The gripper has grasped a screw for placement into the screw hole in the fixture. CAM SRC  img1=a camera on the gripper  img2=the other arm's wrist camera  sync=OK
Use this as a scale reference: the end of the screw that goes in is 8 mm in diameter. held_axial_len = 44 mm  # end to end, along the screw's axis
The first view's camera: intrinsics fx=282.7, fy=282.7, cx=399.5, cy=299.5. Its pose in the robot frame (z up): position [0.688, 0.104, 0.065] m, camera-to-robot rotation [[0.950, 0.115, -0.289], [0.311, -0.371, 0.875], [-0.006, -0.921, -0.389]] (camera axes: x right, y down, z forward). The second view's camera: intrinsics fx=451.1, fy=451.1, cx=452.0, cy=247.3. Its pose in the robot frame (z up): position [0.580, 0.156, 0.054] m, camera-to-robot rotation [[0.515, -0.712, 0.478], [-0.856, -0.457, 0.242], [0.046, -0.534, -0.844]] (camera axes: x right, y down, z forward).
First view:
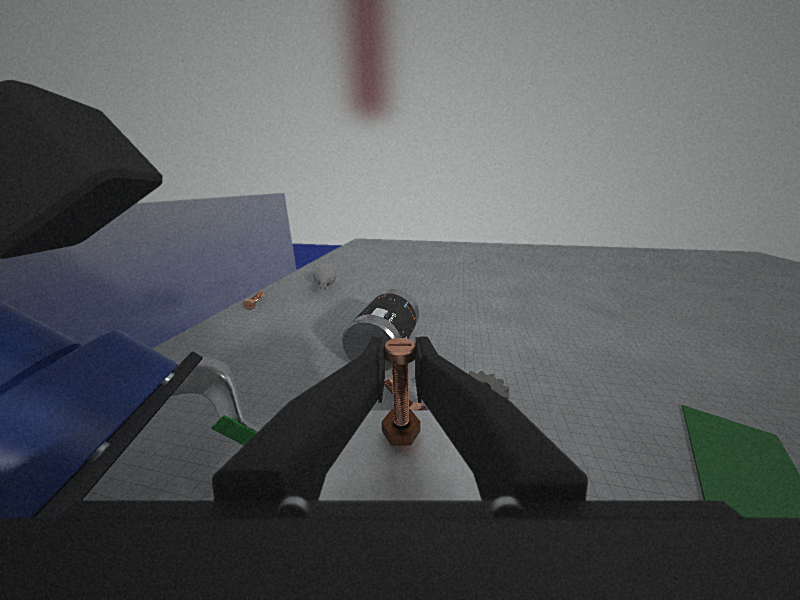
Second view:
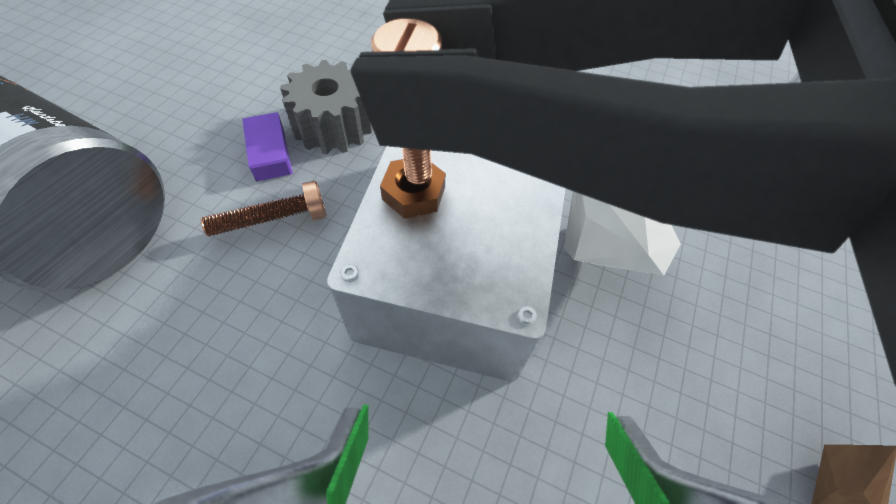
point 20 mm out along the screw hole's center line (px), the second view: (411, 128)
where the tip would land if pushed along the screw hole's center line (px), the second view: (418, 180)
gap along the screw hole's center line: 2.5 mm
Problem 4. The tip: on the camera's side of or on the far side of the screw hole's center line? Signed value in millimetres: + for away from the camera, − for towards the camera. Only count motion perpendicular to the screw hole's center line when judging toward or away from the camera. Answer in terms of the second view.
-0.3
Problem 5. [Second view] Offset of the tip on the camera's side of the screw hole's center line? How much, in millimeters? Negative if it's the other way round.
0.3
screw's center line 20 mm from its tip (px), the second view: (413, 122)
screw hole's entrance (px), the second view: (413, 179)
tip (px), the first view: (401, 420)
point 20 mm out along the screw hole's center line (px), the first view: (400, 390)
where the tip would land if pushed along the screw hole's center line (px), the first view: (401, 424)
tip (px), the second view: (418, 174)
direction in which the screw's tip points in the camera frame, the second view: [0.00, 0.53, 0.85]
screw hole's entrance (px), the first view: (401, 421)
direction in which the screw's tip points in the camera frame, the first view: [0.02, 0.94, 0.35]
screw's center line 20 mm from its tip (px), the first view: (400, 387)
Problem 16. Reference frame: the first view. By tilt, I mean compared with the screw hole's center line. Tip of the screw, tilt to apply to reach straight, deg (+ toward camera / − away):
-3°
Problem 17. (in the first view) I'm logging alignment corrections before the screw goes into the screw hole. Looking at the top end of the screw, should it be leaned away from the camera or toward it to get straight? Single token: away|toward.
toward
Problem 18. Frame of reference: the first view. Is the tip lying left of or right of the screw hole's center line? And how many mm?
0.2 mm right
